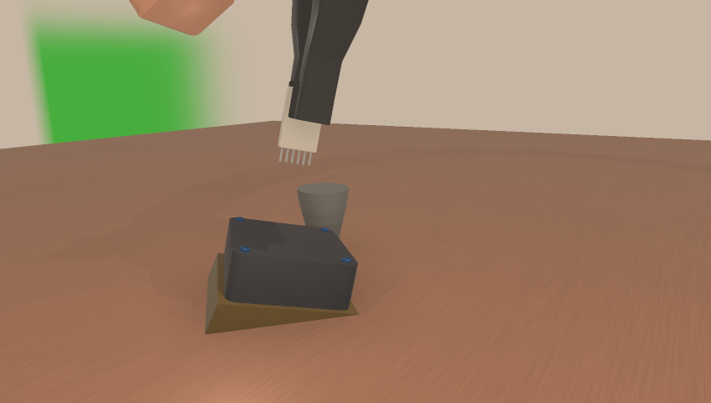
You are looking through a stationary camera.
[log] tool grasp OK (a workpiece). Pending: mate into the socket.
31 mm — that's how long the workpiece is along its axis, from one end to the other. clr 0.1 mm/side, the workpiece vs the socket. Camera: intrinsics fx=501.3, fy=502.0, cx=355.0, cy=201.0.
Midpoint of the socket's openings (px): [288, 253]
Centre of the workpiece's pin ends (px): [294, 163]
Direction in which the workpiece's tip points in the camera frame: [-0.19, 0.96, 0.20]

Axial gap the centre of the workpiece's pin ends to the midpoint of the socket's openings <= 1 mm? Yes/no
No
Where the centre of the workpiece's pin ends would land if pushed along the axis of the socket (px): [278, 253]
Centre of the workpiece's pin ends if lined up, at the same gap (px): [303, 164]

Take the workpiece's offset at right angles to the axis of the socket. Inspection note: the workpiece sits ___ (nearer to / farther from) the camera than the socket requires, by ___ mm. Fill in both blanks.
Nearer to, 2.8 mm

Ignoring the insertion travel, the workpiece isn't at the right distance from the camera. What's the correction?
Move it farther from the camera.
